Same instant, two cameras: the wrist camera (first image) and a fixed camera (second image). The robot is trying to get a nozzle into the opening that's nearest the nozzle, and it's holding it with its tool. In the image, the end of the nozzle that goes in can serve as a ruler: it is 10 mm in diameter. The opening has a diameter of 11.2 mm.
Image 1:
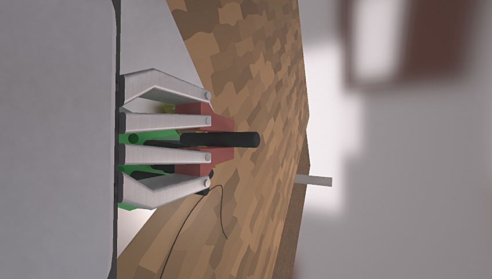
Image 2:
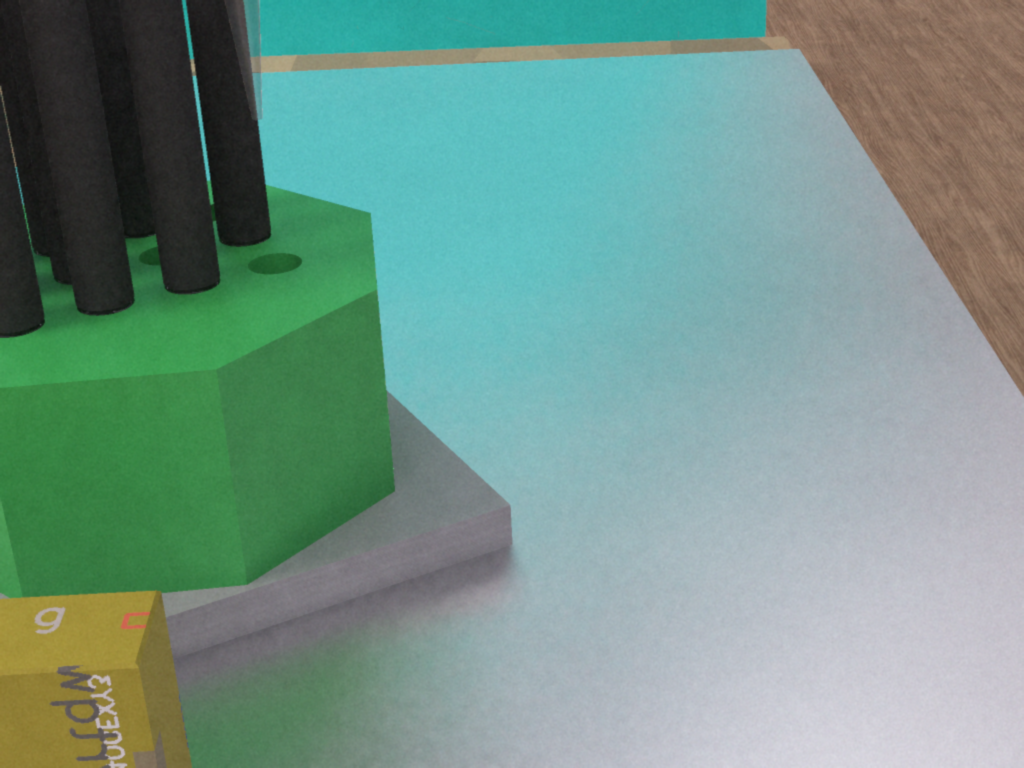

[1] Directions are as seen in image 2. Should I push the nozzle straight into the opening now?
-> Yes. It's lined up and straight, so guide it straight in.
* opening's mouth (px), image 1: [133, 138]
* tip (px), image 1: [152, 138]
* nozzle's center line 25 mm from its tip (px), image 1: [170, 139]
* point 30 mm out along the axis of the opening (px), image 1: [151, 138]
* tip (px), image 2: [257, 118]
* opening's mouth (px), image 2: [275, 263]
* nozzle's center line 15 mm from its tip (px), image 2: [247, 43]
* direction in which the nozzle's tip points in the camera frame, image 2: [0.05, 0.88, 0.46]
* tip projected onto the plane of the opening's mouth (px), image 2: [274, 263]
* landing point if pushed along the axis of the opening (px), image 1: [133, 138]
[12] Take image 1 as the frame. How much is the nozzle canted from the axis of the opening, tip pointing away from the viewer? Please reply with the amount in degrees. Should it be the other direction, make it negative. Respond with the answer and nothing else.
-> -0.5
